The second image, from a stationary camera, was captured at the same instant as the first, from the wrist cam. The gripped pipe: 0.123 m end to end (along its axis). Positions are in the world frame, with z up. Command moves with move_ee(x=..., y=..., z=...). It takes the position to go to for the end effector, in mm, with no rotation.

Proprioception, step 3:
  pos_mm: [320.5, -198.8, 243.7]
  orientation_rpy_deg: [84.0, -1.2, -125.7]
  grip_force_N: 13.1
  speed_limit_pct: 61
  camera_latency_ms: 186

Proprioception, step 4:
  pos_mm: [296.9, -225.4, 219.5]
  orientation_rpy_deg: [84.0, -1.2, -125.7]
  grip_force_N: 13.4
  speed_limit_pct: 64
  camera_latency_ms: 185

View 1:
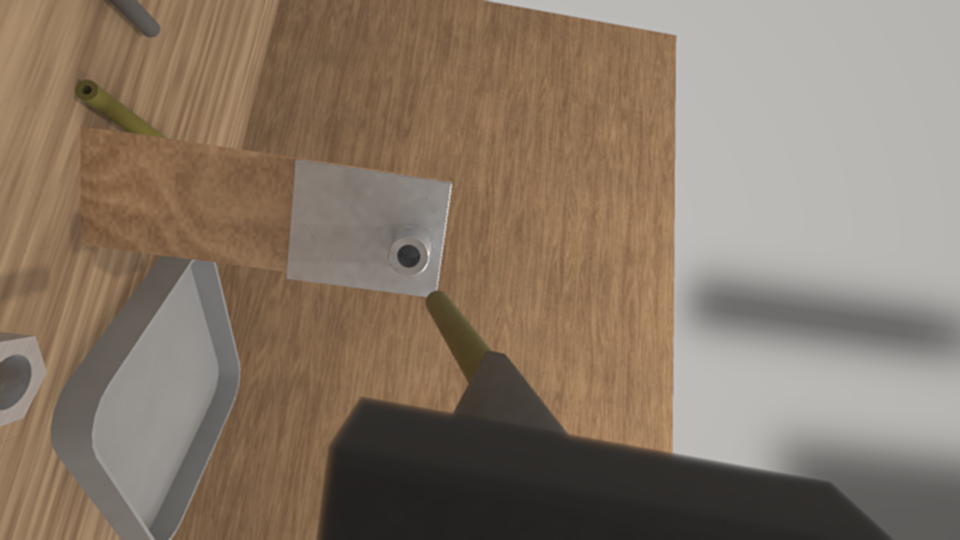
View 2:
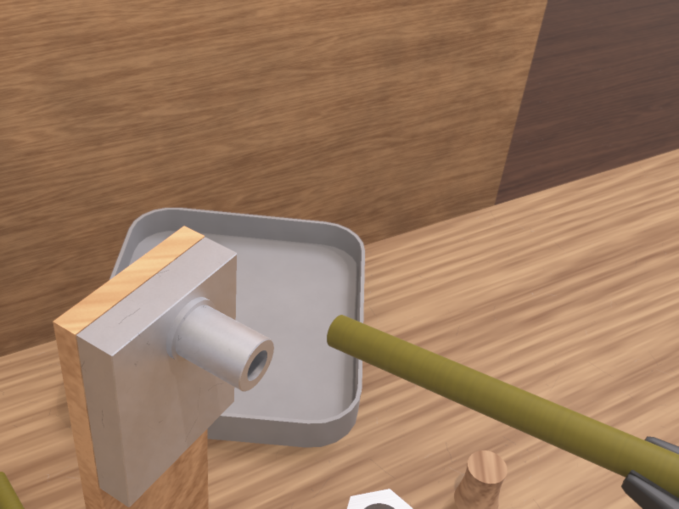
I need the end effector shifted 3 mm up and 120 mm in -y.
move_ee(x=296.9, y=-345.4, z=222.5)
